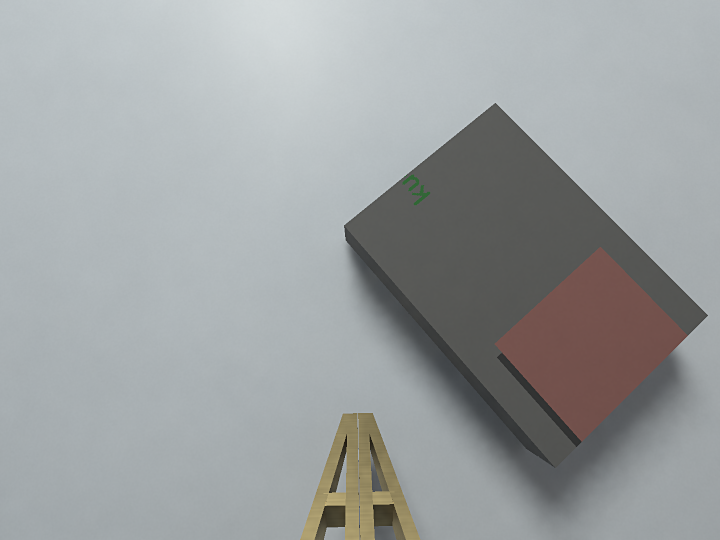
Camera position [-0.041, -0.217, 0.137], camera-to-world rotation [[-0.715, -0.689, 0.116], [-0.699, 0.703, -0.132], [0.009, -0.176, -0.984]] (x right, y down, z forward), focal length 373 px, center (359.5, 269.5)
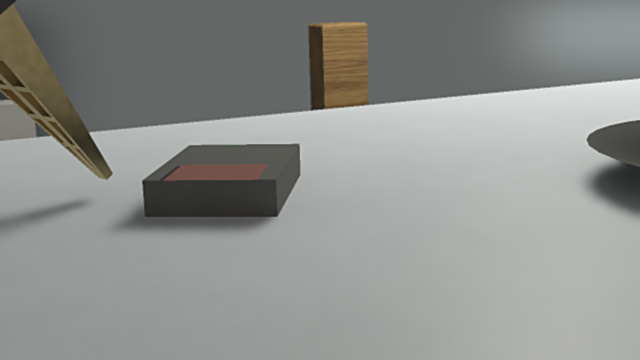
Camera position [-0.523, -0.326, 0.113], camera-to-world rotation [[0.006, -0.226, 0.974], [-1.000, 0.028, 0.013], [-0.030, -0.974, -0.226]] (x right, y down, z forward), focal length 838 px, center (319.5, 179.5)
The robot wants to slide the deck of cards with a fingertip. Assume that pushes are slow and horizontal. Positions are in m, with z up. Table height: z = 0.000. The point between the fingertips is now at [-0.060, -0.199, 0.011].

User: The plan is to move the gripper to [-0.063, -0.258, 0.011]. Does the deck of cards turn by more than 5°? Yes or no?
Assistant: No
